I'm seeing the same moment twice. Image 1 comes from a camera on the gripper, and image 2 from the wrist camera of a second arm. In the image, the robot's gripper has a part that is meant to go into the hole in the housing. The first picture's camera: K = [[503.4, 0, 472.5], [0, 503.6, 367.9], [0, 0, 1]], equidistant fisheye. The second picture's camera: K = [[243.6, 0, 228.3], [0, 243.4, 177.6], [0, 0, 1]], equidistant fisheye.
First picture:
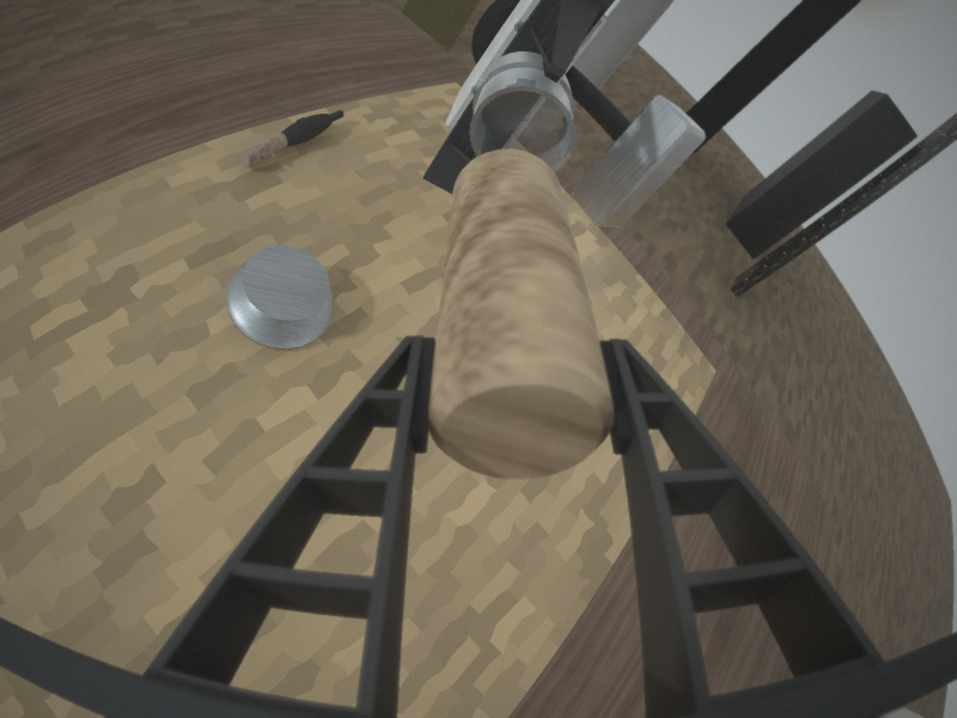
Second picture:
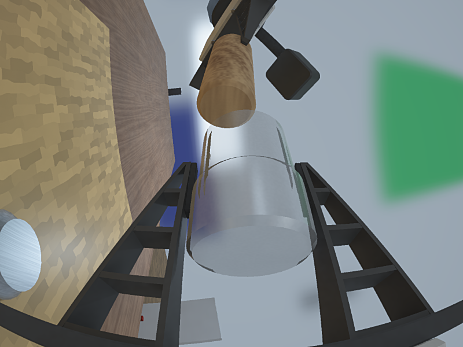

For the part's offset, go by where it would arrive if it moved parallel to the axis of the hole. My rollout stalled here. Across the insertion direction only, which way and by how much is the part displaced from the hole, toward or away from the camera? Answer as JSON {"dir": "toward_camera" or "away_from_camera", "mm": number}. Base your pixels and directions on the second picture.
{"dir": "toward_camera", "mm": 0.9}
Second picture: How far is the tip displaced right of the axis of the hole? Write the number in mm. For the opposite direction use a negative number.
-7.4
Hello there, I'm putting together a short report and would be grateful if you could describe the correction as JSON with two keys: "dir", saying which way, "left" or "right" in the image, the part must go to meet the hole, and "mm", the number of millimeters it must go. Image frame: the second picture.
{"dir": "right", "mm": 7.4}
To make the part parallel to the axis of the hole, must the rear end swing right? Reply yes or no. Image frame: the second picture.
No
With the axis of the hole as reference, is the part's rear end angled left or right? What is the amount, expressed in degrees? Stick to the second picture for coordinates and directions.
Right, 3°
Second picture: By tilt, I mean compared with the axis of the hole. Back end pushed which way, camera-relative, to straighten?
Away from the camera.
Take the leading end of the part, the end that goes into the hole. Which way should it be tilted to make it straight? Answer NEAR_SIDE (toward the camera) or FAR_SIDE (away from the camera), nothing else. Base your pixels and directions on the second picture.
NEAR_SIDE
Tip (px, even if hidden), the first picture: (507, 195)
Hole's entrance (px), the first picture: (522, 135)
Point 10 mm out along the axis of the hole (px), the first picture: (522, 148)
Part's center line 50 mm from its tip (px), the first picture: (515, 326)
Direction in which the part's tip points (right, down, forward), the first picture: [0.02, -0.73, 0.68]
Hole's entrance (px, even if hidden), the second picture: (245, 145)
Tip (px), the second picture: (225, 107)
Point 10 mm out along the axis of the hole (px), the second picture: (243, 129)
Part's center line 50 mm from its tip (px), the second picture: (230, 64)
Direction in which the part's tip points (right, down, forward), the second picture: [-0.05, 0.77, -0.64]
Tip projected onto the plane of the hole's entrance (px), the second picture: (225, 143)
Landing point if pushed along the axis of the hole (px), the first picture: (510, 155)
